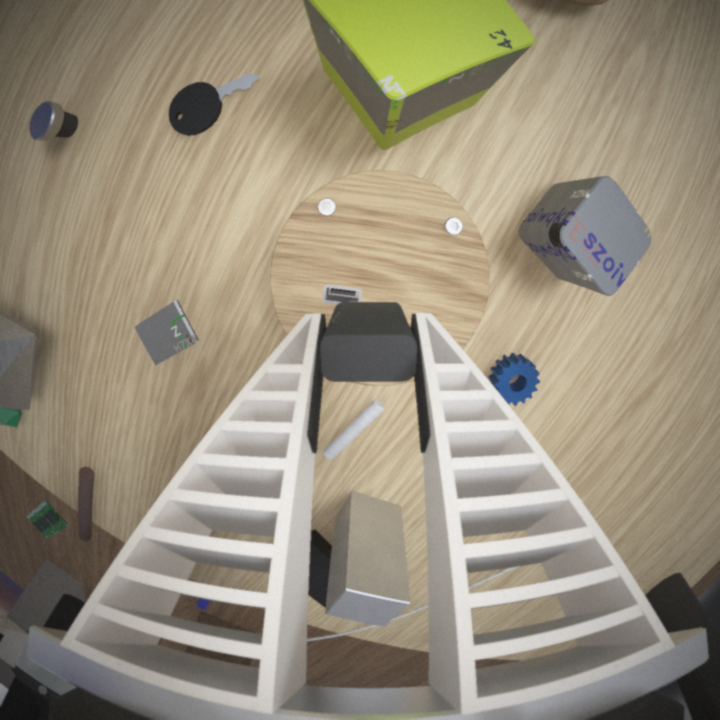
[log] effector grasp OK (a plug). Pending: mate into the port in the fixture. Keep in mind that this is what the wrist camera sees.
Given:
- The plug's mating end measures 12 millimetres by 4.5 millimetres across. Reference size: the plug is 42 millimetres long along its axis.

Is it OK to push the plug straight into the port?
Not yet. Turn the plug 8° clockwise, as seen from its tail end. Shift the plug 0.0097 m left and 0.0016 m toward the bottom of the picture. Then slide it straight in.
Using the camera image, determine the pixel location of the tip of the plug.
(368, 308)
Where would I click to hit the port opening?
(342, 295)
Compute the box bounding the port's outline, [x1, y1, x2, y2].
[325, 287, 359, 304]
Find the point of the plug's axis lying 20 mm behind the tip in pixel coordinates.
(368, 326)
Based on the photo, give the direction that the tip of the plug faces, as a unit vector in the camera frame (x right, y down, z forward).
[0.02, -0.35, 0.94]
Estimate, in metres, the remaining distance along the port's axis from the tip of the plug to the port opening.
Hard to tell when looking along the axis: roughly 0.0240 to 0.0390 m. A look from the side would settle it.
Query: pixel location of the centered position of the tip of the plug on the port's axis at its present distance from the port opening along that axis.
(335, 313)
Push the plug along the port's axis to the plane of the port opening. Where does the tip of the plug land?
(368, 291)
